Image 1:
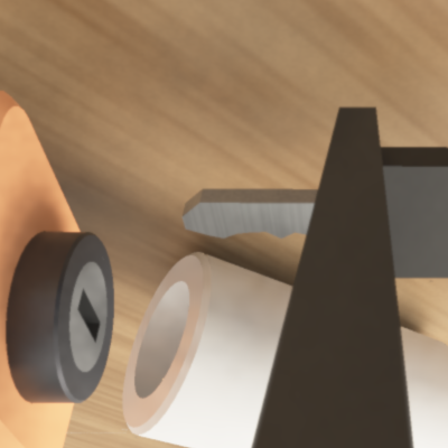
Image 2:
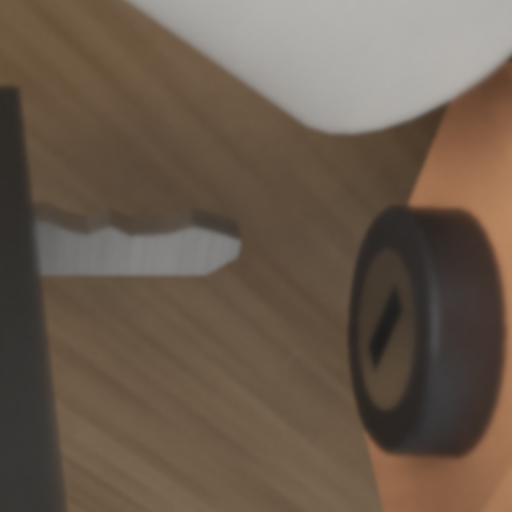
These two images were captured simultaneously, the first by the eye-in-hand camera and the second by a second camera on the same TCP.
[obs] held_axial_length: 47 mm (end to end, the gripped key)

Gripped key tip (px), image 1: (185, 215)
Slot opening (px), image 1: (89, 316)
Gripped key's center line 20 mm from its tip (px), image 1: (326, 216)
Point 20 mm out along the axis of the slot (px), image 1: (239, 317)
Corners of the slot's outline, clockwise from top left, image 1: (82, 287), (100, 322), (95, 343), (77, 309)
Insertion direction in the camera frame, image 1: [-1.00, -0.02, -0.04]
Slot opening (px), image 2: (385, 328)
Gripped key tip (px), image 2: (237, 239)
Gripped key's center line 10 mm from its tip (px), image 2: (140, 238)
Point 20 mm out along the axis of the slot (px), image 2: (167, 319)
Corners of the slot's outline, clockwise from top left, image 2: (395, 282), (403, 309), (375, 373), (368, 346)
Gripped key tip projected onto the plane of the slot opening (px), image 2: (346, 243)
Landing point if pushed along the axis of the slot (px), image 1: (104, 214)
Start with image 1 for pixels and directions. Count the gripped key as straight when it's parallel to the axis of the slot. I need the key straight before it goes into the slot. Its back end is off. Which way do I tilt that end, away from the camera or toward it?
Away from the camera.
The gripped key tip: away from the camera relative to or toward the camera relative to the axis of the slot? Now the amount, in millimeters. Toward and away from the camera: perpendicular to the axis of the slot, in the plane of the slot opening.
4.9 mm away
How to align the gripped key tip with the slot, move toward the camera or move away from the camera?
Toward
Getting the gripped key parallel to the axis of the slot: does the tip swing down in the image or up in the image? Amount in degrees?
0°
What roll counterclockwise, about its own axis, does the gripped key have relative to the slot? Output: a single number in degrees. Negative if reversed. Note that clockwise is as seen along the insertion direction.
-3
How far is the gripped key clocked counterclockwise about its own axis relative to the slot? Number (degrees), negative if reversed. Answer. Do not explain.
-3
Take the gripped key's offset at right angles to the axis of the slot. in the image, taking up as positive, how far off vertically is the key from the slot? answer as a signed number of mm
+14.0 mm
